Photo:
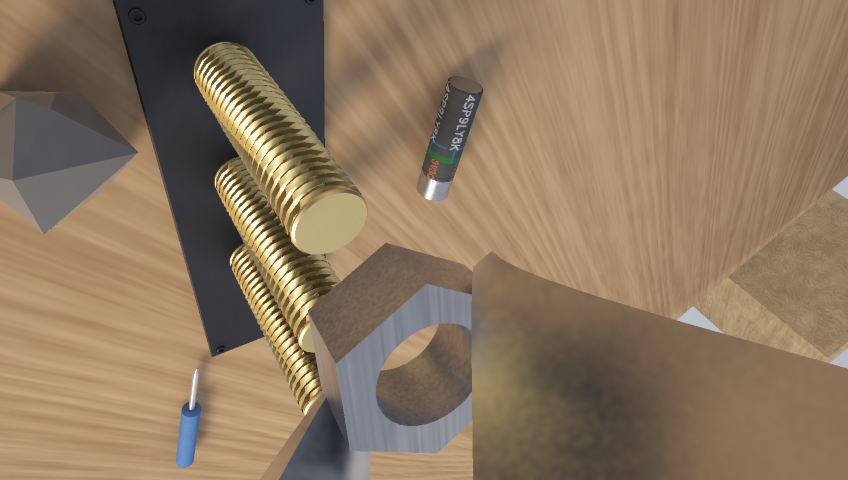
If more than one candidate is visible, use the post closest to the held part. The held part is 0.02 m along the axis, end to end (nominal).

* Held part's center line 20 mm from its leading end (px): x=431, y=375
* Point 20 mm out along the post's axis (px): x=366, y=273
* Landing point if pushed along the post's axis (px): x=326, y=226
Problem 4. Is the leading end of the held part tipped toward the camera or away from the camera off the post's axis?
Away
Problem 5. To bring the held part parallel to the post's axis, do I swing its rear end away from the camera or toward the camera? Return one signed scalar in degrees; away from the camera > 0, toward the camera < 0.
22
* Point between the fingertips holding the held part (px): x=420, y=342
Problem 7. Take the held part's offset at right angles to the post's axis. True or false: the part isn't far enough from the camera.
True
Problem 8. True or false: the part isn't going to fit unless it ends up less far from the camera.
False
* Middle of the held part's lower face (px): x=393, y=325
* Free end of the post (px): x=332, y=224
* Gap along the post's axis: 37.2 mm
